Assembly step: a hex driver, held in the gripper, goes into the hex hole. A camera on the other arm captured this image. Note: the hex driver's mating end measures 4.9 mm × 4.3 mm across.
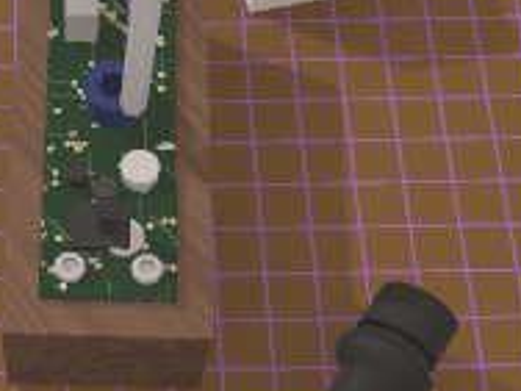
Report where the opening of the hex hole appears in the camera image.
[114, 84]

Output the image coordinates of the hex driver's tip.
[133, 105]

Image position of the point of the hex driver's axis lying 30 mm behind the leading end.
[144, 19]

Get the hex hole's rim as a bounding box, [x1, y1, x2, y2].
[99, 72, 129, 96]

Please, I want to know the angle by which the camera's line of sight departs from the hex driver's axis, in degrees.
28 deg

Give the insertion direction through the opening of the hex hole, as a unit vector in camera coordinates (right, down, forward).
[0.03, 0.41, 0.91]

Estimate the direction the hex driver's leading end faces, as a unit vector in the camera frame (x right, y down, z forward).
[0.02, 0.36, 0.93]

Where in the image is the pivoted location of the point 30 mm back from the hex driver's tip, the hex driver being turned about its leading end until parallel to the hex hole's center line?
[141, 10]

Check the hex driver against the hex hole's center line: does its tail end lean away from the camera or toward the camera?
Toward

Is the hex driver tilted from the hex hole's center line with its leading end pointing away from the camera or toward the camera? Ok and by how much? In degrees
Away, 3 deg

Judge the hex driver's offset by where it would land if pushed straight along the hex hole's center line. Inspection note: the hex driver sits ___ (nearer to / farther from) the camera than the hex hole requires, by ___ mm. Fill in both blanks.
Nearer to, 4.4 mm

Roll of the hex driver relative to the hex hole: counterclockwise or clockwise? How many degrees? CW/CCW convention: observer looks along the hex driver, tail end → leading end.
Hard to tell from this view: probably between 33 deg clockwise and 5 deg clockwise. I'd look again from closer, or from another side.

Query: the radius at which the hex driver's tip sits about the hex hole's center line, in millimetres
5.8 mm
